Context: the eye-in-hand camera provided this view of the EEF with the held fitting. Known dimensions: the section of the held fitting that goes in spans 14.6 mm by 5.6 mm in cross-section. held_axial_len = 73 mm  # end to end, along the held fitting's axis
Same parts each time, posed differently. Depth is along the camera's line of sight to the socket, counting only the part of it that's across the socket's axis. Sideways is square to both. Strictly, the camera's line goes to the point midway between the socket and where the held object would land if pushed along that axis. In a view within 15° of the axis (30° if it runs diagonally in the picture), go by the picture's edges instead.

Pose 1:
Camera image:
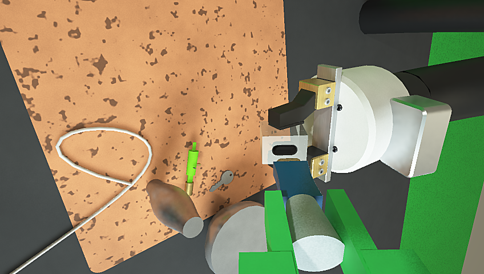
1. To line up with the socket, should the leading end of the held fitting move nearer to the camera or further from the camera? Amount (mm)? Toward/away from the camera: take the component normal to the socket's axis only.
0 mm

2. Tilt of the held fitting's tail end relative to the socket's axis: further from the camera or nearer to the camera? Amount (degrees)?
0°

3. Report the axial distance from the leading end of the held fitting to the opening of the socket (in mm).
17

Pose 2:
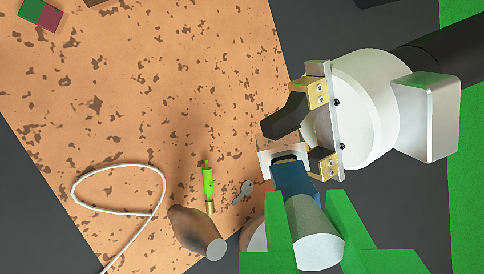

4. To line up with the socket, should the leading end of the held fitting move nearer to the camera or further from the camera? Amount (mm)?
0 mm

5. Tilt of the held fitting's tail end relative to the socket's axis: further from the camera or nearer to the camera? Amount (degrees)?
1° nearer

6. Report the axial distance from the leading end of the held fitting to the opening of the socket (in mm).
3

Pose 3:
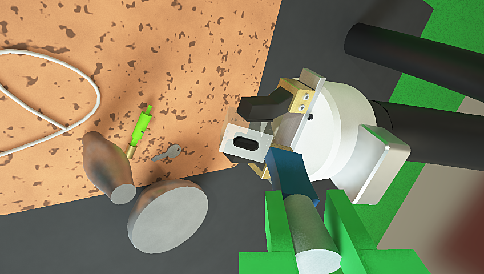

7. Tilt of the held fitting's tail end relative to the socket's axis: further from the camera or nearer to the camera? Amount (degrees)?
9° further

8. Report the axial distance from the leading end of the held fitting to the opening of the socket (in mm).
9

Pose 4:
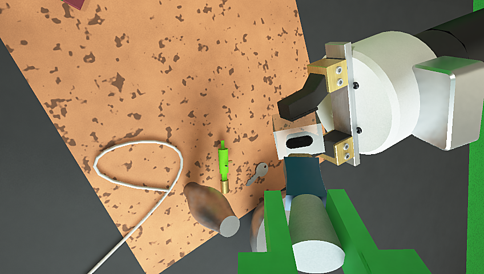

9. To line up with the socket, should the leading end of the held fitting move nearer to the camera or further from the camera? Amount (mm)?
5 mm nearer

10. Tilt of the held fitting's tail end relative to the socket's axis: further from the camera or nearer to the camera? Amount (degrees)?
1° further

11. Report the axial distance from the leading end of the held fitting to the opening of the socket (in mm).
10

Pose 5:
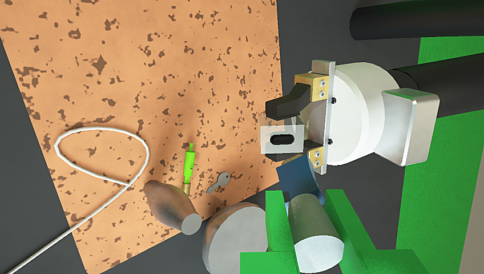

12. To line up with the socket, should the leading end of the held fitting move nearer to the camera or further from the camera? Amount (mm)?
5 mm nearer

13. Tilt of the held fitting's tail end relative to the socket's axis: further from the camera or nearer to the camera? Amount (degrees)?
2° further

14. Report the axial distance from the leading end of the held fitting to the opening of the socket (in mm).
25

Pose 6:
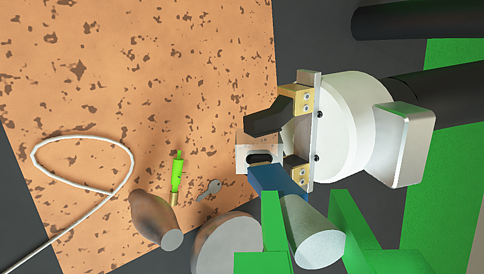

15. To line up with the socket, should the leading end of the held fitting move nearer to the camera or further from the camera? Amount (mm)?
2 mm nearer

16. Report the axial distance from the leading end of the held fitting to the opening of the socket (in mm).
6

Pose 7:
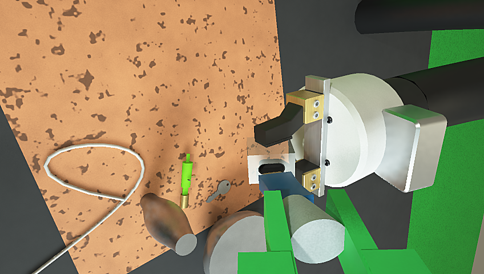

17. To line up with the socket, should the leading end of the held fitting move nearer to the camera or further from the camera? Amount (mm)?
2 mm nearer

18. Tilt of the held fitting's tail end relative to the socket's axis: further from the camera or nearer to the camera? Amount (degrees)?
10° nearer

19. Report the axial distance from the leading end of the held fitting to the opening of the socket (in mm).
5
